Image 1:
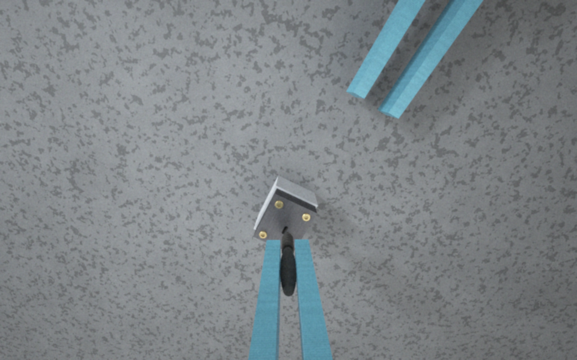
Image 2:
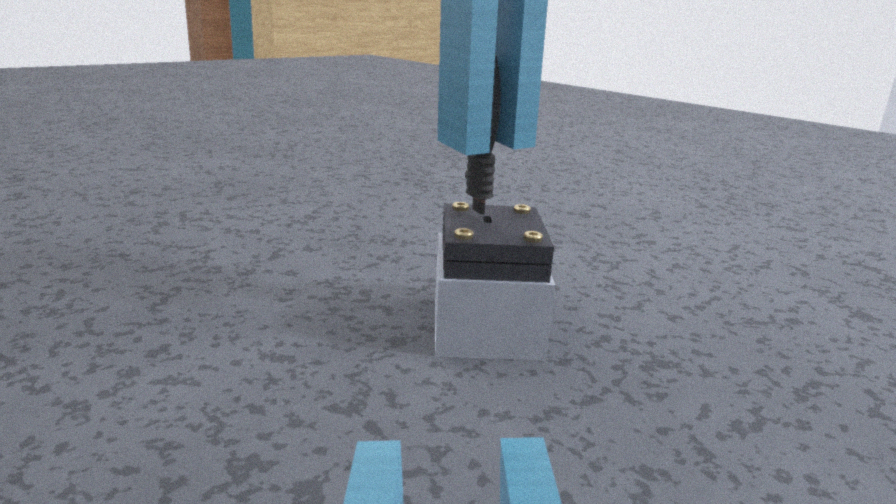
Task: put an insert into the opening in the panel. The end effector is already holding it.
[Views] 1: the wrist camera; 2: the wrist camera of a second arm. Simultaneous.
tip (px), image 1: (287, 235)
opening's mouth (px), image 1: (284, 230)
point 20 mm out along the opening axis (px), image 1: (283, 247)
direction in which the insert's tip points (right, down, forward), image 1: [-0.01, -0.28, 0.96]
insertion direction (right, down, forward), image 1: [0.03, -0.31, 0.95]
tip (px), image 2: (478, 211)
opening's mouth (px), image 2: (487, 219)
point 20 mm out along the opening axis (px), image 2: (492, 158)
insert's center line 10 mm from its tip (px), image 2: (480, 181)
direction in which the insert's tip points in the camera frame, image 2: [-0.03, 0.91, 0.41]
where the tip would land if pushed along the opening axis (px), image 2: (478, 217)
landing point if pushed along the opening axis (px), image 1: (287, 233)
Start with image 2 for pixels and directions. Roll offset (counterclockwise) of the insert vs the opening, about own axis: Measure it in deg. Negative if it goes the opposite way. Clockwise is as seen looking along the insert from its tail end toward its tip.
27.6
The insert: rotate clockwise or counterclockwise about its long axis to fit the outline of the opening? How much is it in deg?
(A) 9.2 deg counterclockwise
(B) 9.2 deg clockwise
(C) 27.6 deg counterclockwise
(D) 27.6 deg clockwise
D
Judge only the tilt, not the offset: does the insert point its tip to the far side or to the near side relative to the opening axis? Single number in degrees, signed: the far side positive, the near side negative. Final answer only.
2.7
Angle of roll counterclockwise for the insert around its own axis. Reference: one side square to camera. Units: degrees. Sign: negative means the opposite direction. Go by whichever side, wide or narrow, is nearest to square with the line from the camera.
32.0
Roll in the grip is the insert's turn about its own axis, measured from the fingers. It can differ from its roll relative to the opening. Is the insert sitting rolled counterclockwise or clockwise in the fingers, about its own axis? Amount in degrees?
0.0 deg
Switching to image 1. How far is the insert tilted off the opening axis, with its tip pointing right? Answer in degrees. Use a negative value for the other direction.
-2.1
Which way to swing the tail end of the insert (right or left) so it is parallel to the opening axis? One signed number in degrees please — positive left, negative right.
2.1
